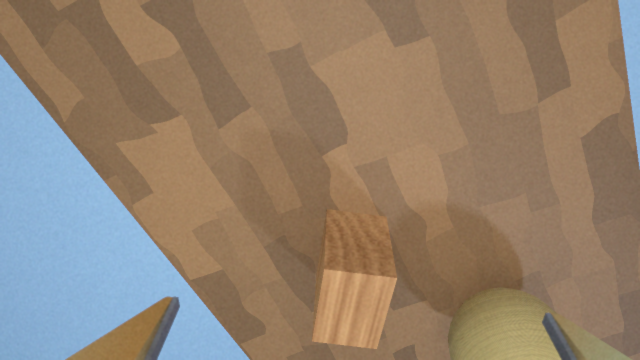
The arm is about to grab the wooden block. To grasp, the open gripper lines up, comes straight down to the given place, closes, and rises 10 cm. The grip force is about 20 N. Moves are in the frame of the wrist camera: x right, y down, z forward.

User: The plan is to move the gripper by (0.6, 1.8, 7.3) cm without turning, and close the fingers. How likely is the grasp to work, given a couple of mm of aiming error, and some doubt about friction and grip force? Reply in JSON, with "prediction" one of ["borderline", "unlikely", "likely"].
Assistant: {"prediction": "borderline"}

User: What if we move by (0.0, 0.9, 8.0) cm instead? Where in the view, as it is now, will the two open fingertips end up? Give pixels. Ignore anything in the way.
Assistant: (234, 273) and (455, 282)

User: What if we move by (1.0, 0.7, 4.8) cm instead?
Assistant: (242, 285) and (504, 296)

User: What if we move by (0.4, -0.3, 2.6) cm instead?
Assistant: (216, 273) and (516, 285)

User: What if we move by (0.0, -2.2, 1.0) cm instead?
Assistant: (190, 222) and (525, 235)

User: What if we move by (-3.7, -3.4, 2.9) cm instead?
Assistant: (104, 185) and (397, 195)
